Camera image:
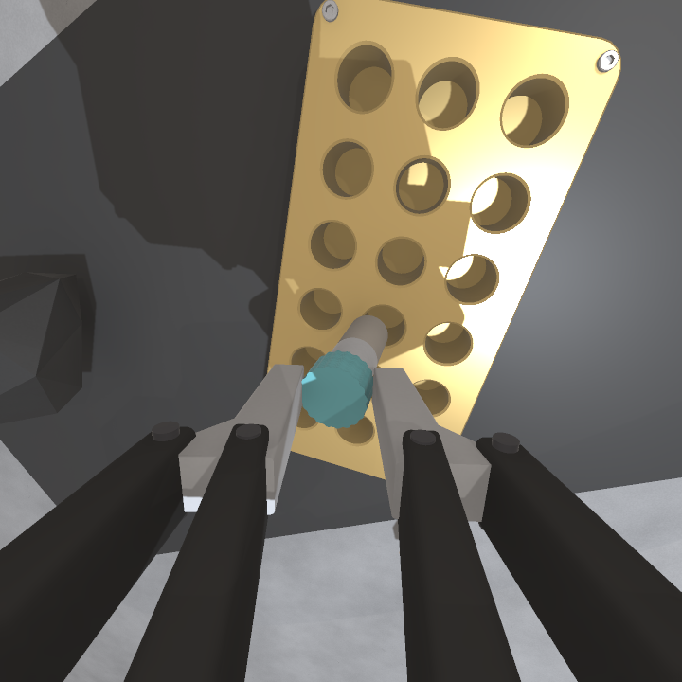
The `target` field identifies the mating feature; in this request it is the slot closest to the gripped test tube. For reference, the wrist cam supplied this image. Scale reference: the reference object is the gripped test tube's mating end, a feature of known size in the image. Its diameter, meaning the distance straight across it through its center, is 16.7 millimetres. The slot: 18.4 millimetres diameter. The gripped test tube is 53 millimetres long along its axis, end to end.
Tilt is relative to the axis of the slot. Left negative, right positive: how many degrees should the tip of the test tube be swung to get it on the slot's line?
-4°
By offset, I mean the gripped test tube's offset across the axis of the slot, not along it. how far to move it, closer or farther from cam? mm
closer, 4 mm
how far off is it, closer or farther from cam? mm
farther, 4 mm
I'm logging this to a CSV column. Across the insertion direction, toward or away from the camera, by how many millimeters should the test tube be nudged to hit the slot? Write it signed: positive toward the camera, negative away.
4
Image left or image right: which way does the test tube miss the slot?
Image left
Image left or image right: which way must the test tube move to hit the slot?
Image right
